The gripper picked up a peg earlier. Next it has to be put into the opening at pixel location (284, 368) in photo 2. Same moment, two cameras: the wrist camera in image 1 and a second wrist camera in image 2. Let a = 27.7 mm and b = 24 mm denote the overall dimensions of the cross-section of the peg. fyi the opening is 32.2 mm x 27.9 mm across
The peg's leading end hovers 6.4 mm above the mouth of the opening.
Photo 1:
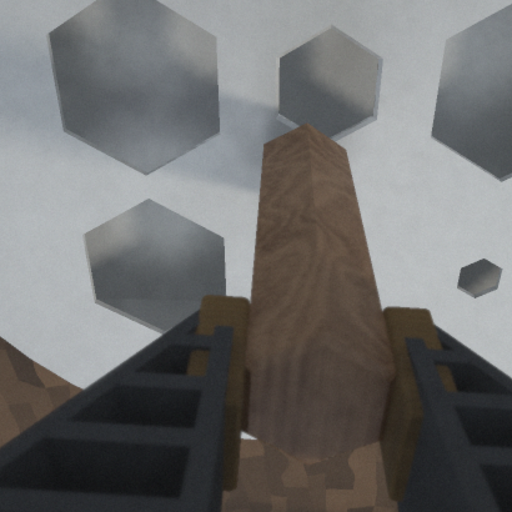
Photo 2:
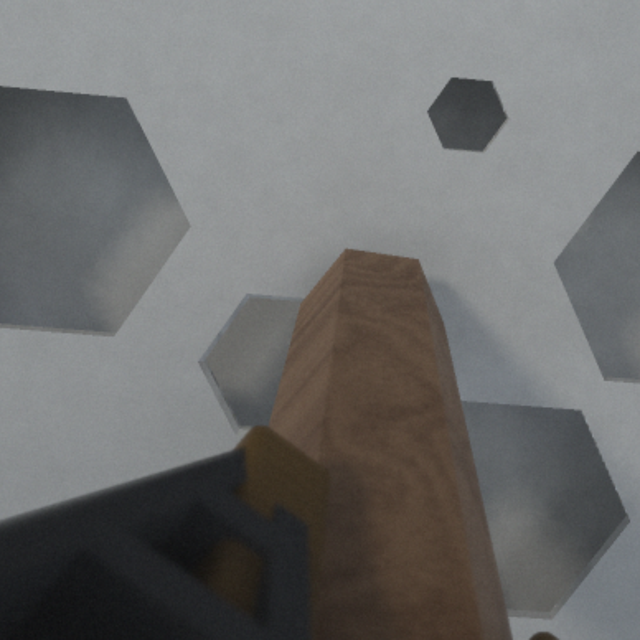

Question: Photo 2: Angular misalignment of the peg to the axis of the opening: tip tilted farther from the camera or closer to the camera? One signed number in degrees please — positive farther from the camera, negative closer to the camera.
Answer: -2

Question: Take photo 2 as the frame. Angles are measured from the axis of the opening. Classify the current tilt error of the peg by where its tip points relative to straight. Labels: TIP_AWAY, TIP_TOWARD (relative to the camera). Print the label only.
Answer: TIP_TOWARD

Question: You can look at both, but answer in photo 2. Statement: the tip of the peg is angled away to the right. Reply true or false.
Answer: true

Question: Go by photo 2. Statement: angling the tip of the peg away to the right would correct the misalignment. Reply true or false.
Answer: false

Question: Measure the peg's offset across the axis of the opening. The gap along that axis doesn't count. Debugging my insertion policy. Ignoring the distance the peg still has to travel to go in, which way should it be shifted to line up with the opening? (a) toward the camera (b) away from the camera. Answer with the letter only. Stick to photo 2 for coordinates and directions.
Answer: b

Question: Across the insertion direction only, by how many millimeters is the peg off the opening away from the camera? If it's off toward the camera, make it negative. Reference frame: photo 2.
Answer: -15 mm

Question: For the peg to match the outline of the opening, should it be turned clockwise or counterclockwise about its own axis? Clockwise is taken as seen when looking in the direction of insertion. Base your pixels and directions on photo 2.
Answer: counterclockwise
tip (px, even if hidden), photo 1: [302, 168]
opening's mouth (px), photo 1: [327, 89]
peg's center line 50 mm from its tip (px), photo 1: [307, 243]
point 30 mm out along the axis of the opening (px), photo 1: [332, 126]
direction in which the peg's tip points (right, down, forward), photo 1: [0.03, -0.56, 0.83]
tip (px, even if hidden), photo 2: [372, 311]
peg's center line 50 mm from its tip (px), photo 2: [371, 432]
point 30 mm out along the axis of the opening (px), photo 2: [272, 433]
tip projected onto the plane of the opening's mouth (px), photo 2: [371, 302]
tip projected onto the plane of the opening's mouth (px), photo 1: [302, 159]
